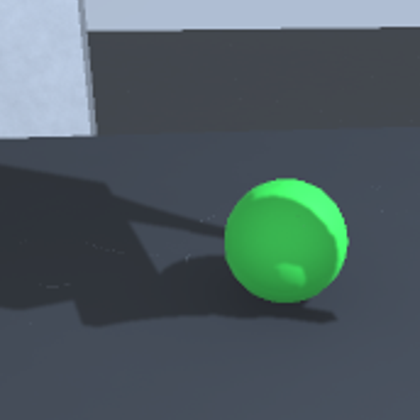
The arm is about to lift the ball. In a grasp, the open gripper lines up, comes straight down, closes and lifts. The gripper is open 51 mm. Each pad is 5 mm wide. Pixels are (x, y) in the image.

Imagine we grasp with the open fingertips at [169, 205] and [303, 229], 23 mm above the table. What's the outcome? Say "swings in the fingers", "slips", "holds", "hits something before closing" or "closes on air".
hits something before closing
